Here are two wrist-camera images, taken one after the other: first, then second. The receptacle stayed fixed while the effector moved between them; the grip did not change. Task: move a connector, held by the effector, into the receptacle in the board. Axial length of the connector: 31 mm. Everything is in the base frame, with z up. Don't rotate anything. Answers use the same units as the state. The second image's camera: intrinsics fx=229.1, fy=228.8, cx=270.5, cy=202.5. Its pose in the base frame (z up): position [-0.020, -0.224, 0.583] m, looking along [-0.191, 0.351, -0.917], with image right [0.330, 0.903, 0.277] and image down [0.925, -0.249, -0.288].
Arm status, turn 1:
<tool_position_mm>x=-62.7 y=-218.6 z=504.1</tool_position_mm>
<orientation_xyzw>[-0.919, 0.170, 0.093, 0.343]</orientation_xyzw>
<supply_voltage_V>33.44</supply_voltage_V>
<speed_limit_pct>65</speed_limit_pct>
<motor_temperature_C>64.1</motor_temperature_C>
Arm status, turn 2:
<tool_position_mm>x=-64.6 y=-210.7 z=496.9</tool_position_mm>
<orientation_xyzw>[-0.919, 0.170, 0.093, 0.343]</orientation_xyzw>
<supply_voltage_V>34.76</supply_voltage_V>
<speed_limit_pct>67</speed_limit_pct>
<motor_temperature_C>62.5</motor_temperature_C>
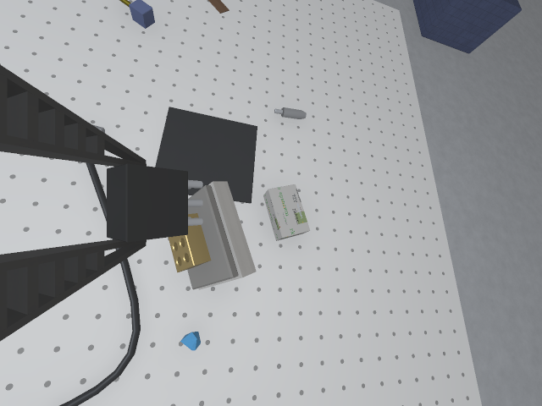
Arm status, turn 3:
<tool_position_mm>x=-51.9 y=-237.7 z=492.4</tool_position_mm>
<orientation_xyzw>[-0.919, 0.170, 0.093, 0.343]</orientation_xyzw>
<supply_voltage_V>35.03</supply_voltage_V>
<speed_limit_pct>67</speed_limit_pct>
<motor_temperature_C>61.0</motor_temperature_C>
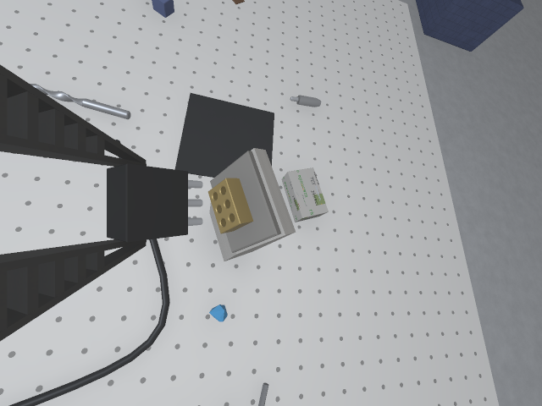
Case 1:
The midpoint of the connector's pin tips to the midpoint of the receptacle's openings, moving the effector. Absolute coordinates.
x=-52.3 y=-223.2 z=471.5
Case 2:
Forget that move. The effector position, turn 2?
x=-64.6 y=-210.7 z=496.9
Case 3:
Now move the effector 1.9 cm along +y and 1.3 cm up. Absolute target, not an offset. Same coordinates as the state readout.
x=-51.9 y=-218.7 z=505.4
